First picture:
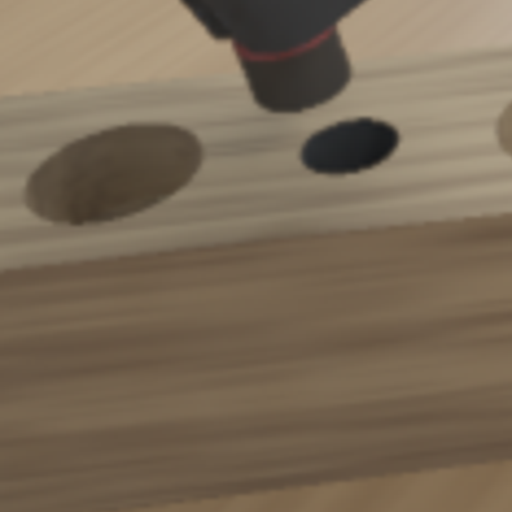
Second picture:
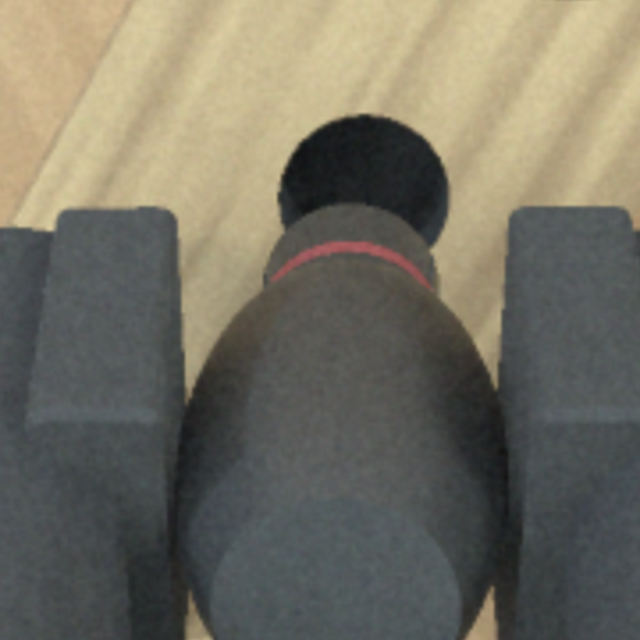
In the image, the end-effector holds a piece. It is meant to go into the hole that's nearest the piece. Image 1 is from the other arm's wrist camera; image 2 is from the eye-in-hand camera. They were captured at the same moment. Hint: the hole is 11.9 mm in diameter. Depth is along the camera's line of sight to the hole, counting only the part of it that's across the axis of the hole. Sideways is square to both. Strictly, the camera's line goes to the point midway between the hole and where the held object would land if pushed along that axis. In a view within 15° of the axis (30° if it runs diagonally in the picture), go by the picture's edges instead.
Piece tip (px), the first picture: [304, 86]
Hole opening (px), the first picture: [350, 145]
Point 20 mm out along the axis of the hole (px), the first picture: [315, 3]
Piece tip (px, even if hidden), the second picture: [351, 284]
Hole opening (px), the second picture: [363, 198]
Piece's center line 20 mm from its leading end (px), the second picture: [344, 411]
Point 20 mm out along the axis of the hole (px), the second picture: [371, 282]
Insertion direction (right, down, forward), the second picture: [0.02, -0.33, 0.94]
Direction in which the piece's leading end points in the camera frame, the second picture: [0.05, -0.41, 0.91]
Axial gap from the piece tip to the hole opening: 9.6 mm
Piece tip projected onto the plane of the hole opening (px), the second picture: [348, 244]
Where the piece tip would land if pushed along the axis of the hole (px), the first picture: [321, 152]

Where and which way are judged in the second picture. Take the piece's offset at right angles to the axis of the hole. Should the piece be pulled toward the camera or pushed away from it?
pulled

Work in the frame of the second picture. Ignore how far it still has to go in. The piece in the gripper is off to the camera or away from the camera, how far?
Away from the camera, 3.1 mm.

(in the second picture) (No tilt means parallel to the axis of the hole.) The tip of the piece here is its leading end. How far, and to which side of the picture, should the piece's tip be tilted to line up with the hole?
2° to the left

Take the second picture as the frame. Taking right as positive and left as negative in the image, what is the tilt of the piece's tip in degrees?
2°

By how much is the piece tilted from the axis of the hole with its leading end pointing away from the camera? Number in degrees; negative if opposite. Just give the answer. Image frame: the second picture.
-4

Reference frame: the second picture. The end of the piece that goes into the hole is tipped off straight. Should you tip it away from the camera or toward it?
away
